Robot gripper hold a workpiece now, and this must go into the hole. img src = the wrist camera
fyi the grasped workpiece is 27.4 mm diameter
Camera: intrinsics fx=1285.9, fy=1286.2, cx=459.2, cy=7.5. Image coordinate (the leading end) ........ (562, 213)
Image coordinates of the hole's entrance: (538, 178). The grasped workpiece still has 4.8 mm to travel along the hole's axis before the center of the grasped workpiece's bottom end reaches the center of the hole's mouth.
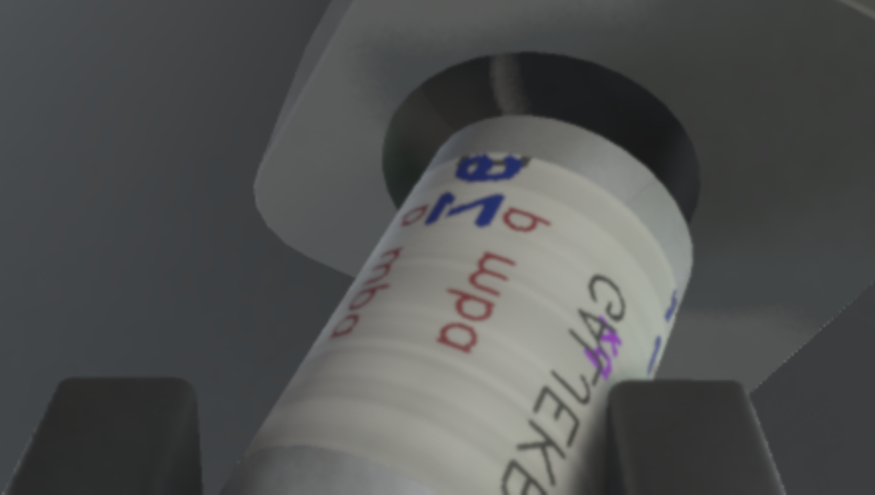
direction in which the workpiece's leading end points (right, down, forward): [0.39, -0.54, 0.74]
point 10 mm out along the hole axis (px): (528, 249)
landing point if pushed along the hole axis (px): (565, 180)
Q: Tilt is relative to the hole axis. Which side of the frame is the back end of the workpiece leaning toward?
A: Left
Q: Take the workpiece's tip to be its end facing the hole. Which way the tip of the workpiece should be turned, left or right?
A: It should be turned to the left.
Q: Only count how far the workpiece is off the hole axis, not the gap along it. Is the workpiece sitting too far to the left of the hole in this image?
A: No
